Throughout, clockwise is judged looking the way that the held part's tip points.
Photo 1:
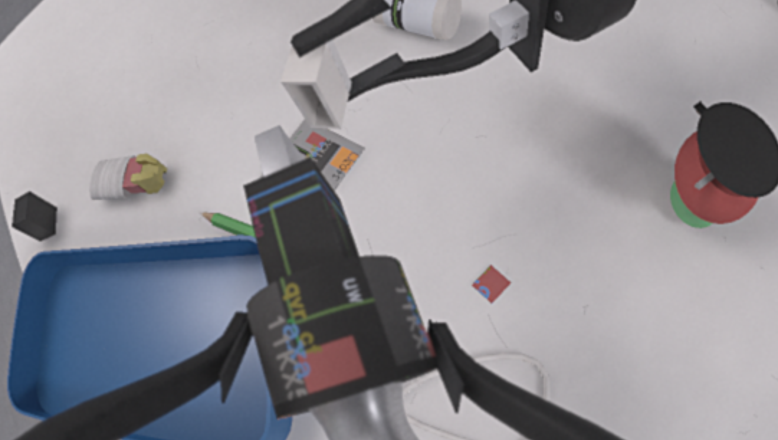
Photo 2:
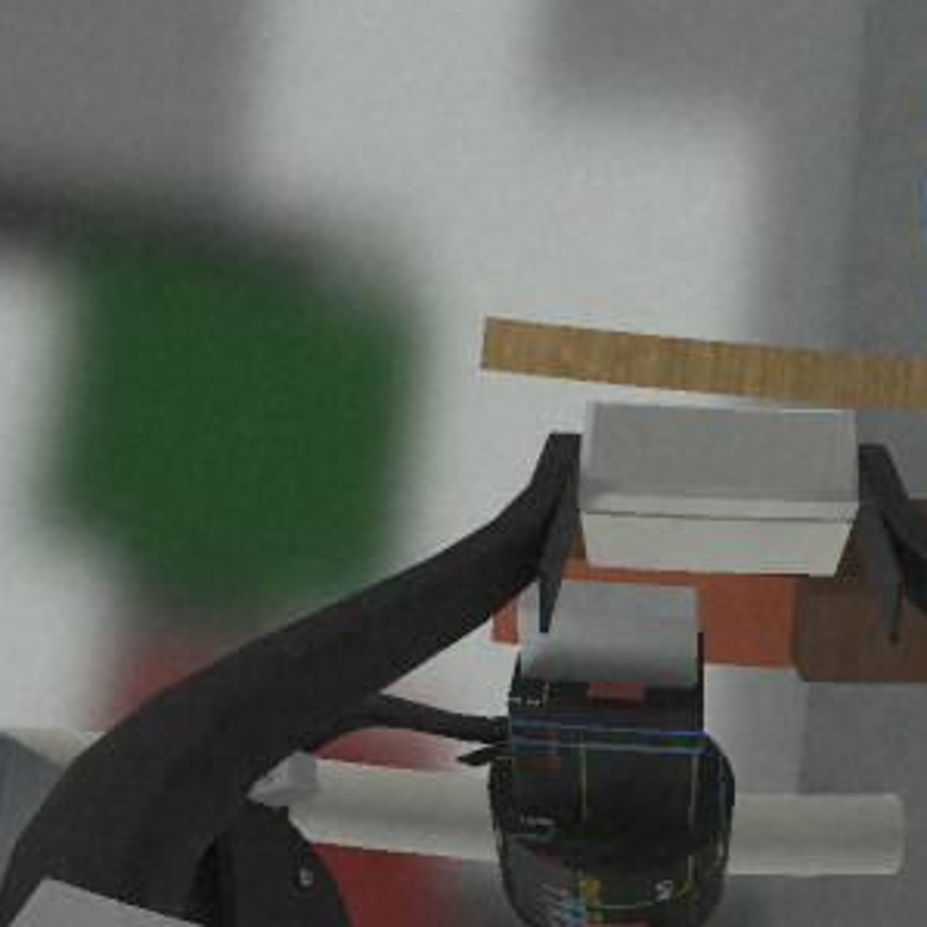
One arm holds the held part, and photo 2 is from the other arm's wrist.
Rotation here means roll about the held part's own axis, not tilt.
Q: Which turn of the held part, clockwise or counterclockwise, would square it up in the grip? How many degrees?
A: 17.5° clockwise
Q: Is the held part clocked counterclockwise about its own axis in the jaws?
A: yes
